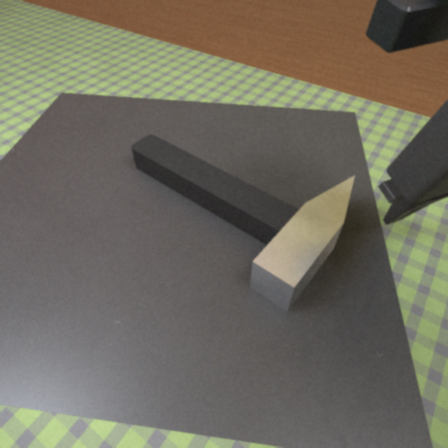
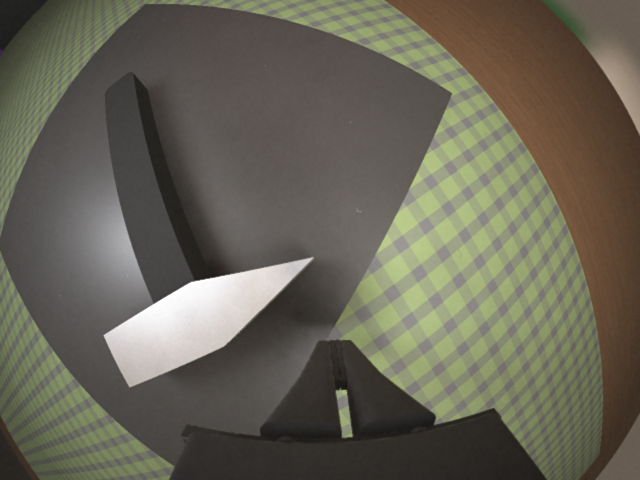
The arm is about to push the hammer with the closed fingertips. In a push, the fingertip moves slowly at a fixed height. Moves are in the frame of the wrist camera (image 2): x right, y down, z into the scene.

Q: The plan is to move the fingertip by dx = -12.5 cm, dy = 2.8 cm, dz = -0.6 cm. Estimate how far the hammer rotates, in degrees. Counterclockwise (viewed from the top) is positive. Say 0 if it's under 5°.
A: -9

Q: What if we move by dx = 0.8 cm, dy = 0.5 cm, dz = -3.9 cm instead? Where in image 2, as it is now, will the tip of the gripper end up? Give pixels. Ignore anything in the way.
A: (363, 395)

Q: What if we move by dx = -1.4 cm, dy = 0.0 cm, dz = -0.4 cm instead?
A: (305, 347)

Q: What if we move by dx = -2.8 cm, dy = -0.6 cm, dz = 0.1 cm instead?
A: (277, 331)

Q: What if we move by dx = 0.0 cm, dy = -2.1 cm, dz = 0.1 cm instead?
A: (335, 301)
